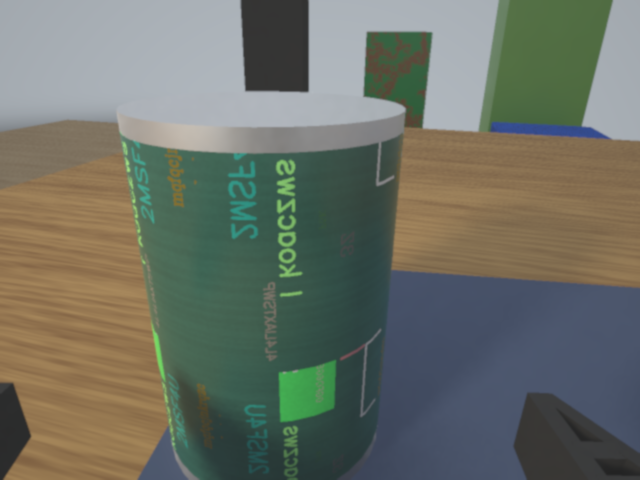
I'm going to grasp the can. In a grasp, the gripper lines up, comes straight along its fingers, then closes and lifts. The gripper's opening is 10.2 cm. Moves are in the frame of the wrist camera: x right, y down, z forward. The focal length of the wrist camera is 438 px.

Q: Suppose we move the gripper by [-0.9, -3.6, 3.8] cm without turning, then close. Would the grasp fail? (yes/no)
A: no

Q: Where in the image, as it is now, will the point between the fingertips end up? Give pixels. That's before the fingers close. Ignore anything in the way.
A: [254, 238]

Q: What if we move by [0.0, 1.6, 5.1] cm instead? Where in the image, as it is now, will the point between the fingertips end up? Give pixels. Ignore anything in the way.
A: [288, 403]
